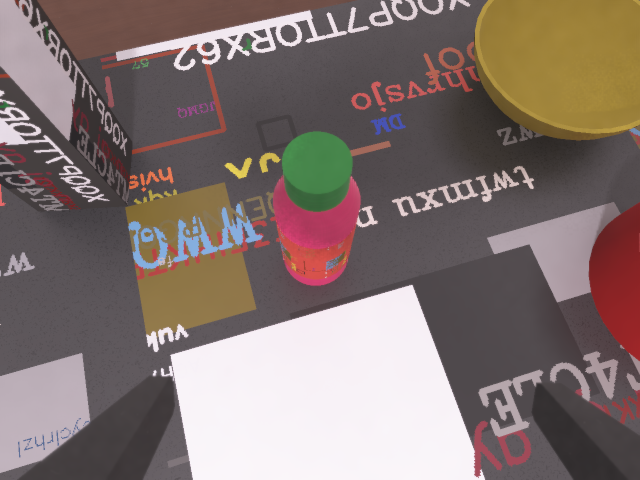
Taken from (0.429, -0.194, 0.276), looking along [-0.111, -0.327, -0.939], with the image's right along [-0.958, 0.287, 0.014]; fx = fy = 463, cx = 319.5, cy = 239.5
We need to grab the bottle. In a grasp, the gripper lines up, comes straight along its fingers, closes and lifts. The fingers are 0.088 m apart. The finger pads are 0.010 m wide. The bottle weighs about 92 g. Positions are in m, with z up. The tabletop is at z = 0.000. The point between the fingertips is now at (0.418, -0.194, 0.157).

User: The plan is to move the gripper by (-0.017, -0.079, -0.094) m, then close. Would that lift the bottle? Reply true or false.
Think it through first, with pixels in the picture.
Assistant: Open fingertips: (231, 227) and (409, 230)
Their height above the table: 0.063 m
Way in: clear.
The fingers overlap it by 0.025 m from their tips.
Width at the pads: 0.039 m
Once gripped, the pads press on it about 15° from head-on.
Weight: about 92 g
Center of mass: (316, 223)
The pads can hold that.
Answer: true
